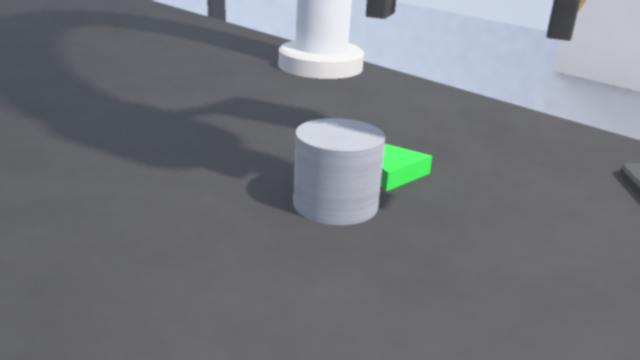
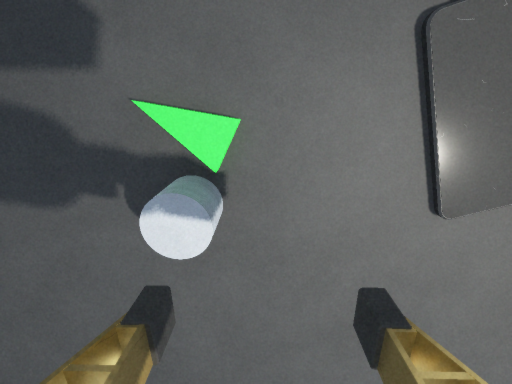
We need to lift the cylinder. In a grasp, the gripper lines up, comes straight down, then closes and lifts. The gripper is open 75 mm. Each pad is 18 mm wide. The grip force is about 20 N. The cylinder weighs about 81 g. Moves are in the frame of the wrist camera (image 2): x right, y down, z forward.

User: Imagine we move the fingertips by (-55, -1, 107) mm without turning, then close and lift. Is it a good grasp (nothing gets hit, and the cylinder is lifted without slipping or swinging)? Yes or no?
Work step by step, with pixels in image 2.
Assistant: Open fingertips: (152, 244) and (238, 245)
Their height above the table: 13 mm
Way in: clear.
The fingers overlap it by 32 mm from their tips.
They only catch its edge, so the first finger pushes it aside.
Answer: No

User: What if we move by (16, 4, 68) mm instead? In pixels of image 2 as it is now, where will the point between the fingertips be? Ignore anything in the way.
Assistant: (282, 266)

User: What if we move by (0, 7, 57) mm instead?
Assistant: (260, 275)

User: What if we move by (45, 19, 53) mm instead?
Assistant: (331, 296)

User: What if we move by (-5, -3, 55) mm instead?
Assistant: (252, 261)

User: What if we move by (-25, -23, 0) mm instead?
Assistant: (202, 250)

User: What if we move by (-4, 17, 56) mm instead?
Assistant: (255, 290)

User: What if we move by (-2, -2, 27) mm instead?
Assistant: (258, 278)

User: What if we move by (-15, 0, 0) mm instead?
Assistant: (227, 306)
